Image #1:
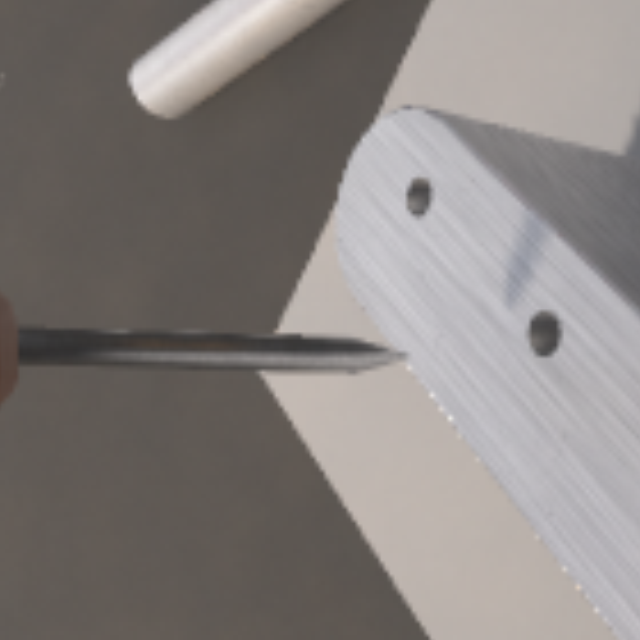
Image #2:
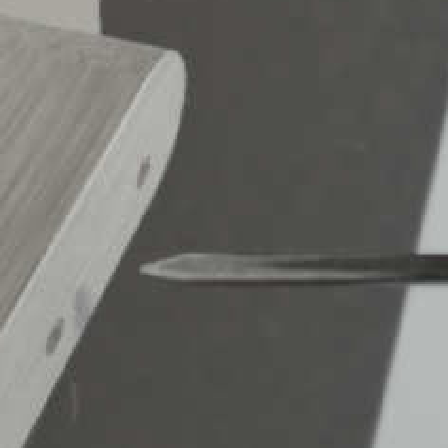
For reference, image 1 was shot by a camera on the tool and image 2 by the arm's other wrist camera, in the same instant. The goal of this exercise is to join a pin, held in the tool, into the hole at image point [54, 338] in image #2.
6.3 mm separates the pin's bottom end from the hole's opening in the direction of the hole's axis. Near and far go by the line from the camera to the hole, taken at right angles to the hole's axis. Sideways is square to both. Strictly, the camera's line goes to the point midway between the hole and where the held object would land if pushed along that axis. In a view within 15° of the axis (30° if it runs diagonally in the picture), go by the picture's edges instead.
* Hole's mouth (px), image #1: (544, 333)
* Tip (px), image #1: (407, 356)
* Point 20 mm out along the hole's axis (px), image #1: (306, 279)
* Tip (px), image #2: (141, 269)
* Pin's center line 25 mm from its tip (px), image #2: (410, 269)
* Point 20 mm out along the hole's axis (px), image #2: (272, 377)
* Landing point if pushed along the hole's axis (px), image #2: (71, 256)
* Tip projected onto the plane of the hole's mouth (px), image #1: (478, 372)

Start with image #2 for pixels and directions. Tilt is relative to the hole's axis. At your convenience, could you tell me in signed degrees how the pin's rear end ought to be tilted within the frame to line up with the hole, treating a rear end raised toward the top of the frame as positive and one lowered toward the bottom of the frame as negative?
-10°

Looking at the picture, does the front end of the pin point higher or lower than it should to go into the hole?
lower

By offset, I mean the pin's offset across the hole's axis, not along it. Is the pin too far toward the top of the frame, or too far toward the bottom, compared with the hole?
Too far toward the top

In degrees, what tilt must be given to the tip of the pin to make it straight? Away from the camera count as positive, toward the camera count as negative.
-11°

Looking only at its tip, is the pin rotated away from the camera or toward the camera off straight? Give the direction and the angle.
Away from the camera, 11°

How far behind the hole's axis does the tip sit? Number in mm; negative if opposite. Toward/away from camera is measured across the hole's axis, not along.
-4

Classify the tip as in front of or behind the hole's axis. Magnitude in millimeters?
In front, 4 mm

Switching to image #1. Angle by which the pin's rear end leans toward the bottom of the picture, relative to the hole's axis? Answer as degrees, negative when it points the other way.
11

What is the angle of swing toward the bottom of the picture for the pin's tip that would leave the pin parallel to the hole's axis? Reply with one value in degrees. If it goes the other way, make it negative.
11
